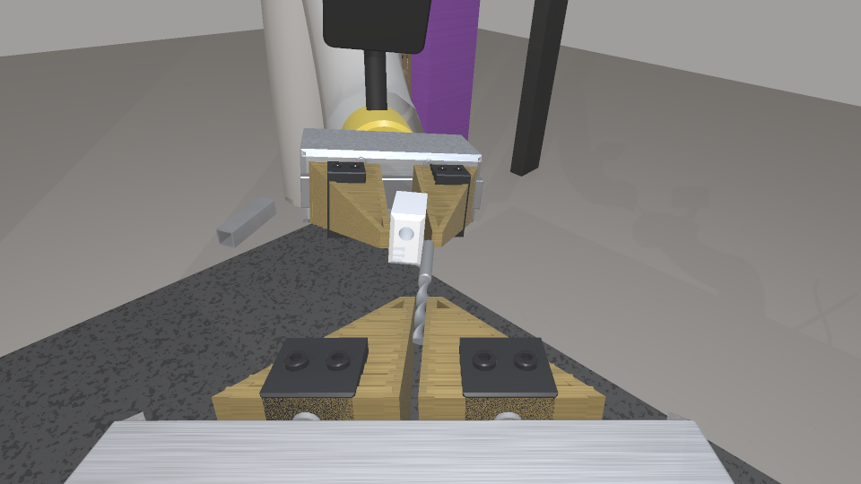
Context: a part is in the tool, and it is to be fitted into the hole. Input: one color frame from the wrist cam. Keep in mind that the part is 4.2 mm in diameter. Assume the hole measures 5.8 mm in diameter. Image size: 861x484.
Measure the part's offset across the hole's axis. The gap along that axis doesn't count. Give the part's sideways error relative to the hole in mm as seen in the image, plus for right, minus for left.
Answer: +9 mm
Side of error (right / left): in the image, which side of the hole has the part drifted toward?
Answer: Right
